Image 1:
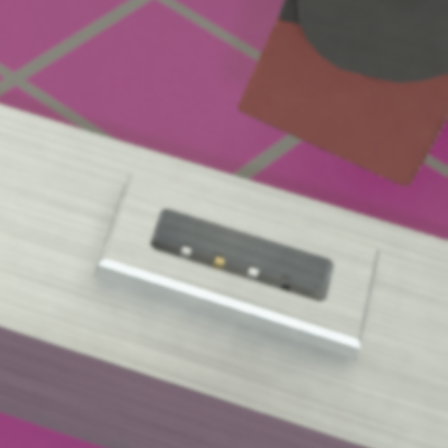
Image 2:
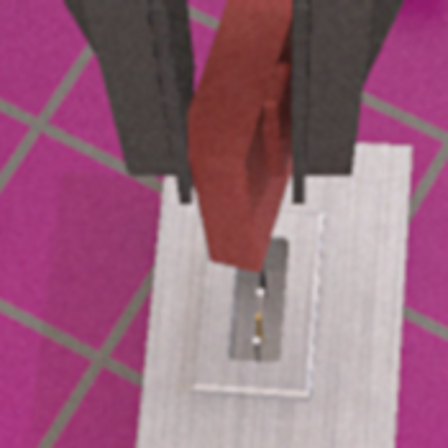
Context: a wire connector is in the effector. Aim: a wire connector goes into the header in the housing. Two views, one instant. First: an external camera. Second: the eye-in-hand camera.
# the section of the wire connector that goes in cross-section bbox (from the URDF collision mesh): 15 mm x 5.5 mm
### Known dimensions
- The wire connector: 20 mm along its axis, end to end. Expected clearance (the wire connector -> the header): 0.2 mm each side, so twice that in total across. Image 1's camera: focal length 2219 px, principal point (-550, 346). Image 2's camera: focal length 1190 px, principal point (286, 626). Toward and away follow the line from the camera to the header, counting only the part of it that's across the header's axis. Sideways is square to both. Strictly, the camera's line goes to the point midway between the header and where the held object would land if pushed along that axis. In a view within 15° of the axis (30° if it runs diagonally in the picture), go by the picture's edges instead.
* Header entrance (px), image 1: (241, 254)
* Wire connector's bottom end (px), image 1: (330, 134)
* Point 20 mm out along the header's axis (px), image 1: (318, 80)
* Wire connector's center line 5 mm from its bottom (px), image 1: (353, 87)
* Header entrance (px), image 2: (259, 298)
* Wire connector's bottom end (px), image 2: (254, 204)
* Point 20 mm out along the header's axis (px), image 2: (251, 201)
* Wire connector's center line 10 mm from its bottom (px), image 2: (246, 143)
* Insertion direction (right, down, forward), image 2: [0.01, 0.20, 0.98]
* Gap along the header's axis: 15.1 mm
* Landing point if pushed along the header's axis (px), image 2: (259, 276)
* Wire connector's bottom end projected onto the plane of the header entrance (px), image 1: (271, 262)

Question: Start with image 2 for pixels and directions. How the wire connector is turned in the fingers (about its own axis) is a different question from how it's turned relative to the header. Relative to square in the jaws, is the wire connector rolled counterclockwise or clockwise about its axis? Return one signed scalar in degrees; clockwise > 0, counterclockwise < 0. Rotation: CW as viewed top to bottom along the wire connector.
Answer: +15.9

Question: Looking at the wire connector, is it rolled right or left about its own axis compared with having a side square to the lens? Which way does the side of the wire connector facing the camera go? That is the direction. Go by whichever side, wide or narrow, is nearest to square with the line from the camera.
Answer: Left

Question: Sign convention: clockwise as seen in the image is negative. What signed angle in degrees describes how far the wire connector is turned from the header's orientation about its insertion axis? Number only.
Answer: -11.6

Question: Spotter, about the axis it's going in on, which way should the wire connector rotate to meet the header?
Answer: Counterclockwise

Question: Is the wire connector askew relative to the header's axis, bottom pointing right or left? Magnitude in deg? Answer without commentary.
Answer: 2.1° right

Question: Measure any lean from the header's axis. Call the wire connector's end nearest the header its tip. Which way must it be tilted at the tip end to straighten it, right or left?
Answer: left

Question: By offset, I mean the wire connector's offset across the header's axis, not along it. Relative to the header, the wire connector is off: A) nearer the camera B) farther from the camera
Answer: B

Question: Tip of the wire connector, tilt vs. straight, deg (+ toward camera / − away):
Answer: 2.2°

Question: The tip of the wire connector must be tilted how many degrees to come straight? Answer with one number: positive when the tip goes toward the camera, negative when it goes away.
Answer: -2.2°

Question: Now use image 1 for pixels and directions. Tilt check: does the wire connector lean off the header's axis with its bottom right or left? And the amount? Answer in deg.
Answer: 1.6° left

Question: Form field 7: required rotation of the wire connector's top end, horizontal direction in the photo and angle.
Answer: Left, 1.6°

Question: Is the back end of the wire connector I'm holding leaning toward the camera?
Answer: No.
